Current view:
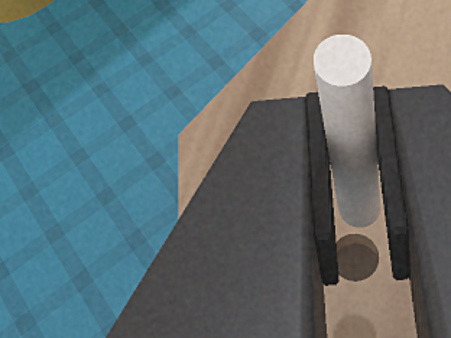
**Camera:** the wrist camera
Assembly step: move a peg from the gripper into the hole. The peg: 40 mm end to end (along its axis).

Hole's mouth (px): (354, 257)
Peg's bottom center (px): (359, 205)
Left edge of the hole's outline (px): (331, 259)
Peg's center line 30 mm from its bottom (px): (347, 103)
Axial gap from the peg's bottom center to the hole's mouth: 13.9 mm
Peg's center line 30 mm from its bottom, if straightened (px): (345, 72)
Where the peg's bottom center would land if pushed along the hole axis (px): (364, 253)
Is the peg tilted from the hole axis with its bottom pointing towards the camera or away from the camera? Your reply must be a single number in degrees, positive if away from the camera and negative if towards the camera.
7
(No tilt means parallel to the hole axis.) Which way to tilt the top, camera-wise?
Away from the camera.
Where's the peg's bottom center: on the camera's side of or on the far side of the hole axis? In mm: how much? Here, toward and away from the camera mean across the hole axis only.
Far side, 0.4 mm
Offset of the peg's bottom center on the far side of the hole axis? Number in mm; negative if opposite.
0.4
